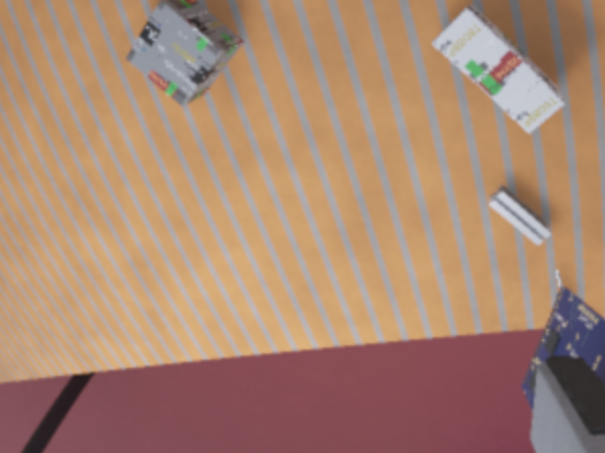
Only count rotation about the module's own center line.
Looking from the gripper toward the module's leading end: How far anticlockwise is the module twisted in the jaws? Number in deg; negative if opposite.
-18.2
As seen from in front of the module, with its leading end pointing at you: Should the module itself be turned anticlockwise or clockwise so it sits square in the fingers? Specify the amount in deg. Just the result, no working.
clockwise, 18.2 deg
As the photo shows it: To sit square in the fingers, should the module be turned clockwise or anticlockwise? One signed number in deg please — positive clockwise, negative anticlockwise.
-18.2
